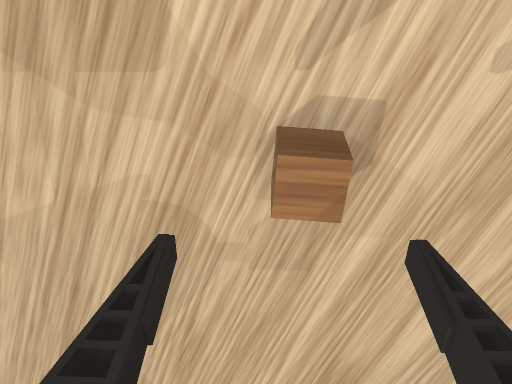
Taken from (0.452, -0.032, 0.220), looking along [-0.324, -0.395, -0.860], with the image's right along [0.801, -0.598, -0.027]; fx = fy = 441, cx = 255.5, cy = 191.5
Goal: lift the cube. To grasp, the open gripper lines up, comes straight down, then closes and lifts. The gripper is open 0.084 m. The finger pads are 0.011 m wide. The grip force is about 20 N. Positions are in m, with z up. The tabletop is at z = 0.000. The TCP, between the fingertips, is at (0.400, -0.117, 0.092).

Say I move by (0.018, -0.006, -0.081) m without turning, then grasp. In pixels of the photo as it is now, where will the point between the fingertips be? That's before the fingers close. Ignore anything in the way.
(319, 142)

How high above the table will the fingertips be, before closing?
0.010 m

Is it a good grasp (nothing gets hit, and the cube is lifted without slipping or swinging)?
Yes.
